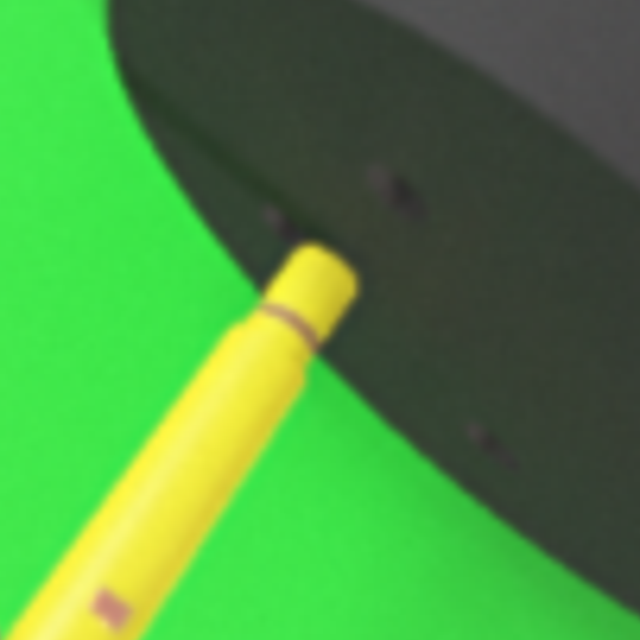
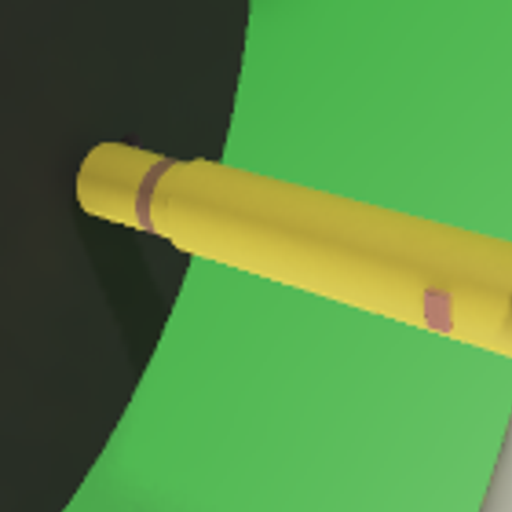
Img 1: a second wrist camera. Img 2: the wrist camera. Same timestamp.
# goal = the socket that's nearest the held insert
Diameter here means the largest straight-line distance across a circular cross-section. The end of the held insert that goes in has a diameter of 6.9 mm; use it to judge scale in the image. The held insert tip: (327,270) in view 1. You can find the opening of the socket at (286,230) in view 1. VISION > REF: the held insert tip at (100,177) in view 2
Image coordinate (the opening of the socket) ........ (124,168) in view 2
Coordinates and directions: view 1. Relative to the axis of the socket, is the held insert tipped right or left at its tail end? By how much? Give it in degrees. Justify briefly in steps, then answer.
Tip at (327,270)
30 mm back along its center line: (160,513)
If it were straight, that would be at (117,489)
The difference has a component of 44.8 px right
At about 10.97 px/mm, that's 44.8 / 10.97 = 4.1 mm
Its tail end leans asin(4.1 / 30) = 8° that way, so its tip points left
Final answer: right, 8°

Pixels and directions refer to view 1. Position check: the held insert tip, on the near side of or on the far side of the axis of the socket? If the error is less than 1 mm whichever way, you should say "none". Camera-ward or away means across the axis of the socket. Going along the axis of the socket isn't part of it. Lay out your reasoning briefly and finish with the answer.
View 1: tip at (327,270), socket at (286,230)
View 2: tip at (100,177), socket at (124,168)
Let g be the gap along the axis, d the offset away from view 1's camera, and s the offset to the right in view 1
s ≈ 5.7 mm
In view 1 it looks 0.1 mm out along the axis: 0.96 g + 0.28 d - 0.01 s = 0.1
In view 2 it looks 1.3 mm across the axis (down is positive): -0.71 d - 0.7 s = 1.3
Solving: g = 2.3 mm, d = -7.5 mm
Final answer: near side

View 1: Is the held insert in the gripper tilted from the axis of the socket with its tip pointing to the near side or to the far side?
far side
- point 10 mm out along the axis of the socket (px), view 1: (222,296)
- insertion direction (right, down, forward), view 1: [0.70, -0.66, 0.26]
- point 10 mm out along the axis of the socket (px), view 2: (216,190)
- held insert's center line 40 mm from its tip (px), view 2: (461,284)
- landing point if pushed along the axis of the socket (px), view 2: (79,171)
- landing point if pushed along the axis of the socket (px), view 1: (342,254)
